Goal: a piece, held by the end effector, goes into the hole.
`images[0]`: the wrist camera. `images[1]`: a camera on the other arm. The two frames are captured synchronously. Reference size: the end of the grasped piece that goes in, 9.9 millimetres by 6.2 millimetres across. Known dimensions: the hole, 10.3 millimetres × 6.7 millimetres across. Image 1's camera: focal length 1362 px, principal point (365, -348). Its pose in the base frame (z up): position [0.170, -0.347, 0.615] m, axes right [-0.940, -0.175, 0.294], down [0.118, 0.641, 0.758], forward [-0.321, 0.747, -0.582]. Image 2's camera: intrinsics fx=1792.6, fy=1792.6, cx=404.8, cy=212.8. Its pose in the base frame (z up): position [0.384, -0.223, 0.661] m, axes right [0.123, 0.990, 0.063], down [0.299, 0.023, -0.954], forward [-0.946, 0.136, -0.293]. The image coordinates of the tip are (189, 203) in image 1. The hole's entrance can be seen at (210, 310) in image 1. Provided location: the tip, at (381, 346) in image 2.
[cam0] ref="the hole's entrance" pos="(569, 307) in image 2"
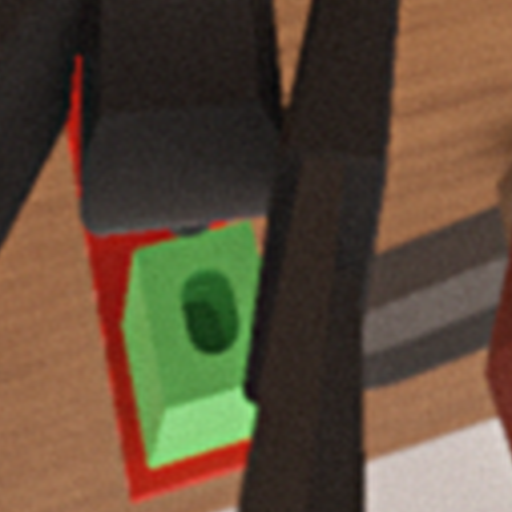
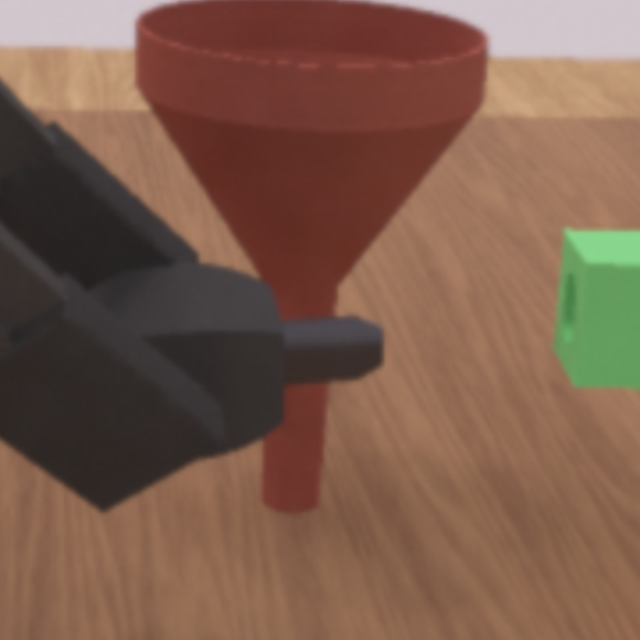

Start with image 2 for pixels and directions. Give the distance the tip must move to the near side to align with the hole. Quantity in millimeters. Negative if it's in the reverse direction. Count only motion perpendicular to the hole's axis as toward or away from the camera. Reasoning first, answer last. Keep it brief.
Image 2: tip at (381, 346), hole at (569, 307)
Image 1: tip at (189, 203), hole at (210, 310)
Let g be the gap along the axis, d the offset away from image 2's camera, and s the offset downward in image 2
s ≈ 6.0 mm
In image 2 it looks 26.7 mm out along the axis: 0.97 g + 0.23 d = 26.7
In image 1 it looks 9.4 mm out along the axis: 0.26 g + 0.77 d + 0.58 s = 9.4
Solving: g = 27.9 mm, d = -1.7 mm
=> -1.7
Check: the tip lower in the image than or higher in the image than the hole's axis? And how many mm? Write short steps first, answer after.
Tip at (381, 346), hole at (569, 307)
Gap along the axis ≈ 27.8 mm
Pushed straight in, it lands at (571, 348)
Its miss has a component of 41.0 px toward the bottom of the picture
Scale that way ≈ 6.88 px/mm
Offset = 41.0 / 6.88 = 6.0 mm
=> 6.0 mm lower
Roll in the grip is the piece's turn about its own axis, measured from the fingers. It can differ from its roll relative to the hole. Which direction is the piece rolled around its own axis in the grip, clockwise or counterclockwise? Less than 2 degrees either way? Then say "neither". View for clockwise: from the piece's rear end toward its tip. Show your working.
Across its tip, its midline runs from (380, 364) to (382, 327)
Square in the fingers, that would run from (379, 360) to (383, 331)
So it's rolled about 15° counterclockwise
=> counterclockwise
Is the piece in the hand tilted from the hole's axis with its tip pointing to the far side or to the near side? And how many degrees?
4 degrees to the far side
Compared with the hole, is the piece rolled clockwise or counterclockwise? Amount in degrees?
10 degrees clockwise
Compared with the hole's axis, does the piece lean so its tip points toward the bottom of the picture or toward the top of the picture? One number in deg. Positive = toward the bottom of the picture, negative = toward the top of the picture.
-5
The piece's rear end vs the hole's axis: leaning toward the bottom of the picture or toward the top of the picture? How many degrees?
5 degrees down
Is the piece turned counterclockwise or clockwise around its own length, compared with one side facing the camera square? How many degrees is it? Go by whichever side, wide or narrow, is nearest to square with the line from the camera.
32 degrees clockwise
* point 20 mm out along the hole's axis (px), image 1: (225, 261)
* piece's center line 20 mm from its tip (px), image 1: (184, 130)
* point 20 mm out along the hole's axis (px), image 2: (434, 305)
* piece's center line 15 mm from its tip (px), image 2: (277, 353)
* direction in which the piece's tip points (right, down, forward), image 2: [0.98, -0.06, 0.21]
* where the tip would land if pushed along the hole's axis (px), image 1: (172, 278)
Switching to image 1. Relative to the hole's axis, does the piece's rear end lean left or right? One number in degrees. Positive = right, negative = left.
-6
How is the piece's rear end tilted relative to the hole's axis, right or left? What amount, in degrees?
6 degrees left
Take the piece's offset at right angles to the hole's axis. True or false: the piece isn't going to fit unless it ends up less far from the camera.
True
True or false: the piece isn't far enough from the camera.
False
